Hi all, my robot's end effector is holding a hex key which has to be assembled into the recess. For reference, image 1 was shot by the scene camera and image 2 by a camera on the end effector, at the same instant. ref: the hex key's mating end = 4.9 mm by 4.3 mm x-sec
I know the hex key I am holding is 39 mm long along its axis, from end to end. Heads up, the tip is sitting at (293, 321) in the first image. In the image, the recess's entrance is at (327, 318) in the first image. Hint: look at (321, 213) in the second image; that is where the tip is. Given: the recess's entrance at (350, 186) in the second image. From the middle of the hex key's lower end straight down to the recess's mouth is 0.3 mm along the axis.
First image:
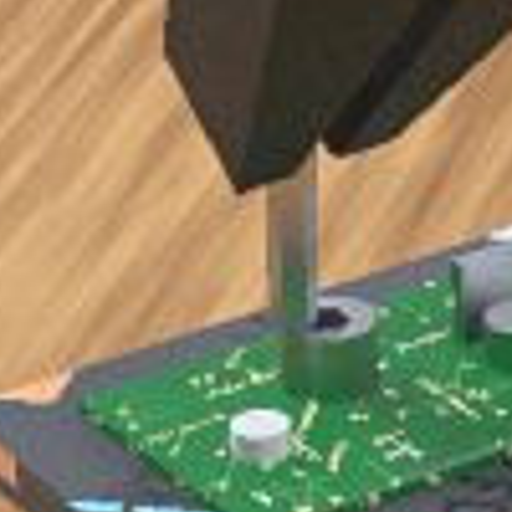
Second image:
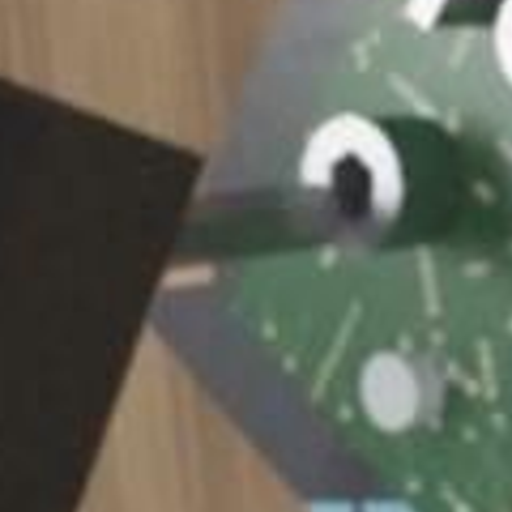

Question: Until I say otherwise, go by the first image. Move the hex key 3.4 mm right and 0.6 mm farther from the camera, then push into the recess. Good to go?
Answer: No. Tilt the hex key's tail end 2 deg left and 3 deg farther from the camera, pivoting on its tip. Then make that move, and slide it straight in.
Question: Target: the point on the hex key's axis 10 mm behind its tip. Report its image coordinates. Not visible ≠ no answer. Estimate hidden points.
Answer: (292, 231)
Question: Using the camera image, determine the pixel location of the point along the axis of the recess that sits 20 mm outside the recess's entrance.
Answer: (317, 133)
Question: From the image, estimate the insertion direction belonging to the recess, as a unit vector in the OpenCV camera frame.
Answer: [0.06, 0.88, 0.46]
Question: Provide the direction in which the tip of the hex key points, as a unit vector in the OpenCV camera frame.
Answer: [0.02, 0.86, 0.51]
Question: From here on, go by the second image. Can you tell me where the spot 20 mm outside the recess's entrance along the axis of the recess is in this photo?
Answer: (130, 205)
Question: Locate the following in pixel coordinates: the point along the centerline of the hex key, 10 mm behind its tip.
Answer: (222, 228)
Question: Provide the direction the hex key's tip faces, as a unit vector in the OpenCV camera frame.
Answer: [0.57, -0.10, 0.81]
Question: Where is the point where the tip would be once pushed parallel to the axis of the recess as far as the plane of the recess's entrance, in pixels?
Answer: (324, 213)
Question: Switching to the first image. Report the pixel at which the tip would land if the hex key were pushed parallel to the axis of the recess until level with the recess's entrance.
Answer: (293, 323)
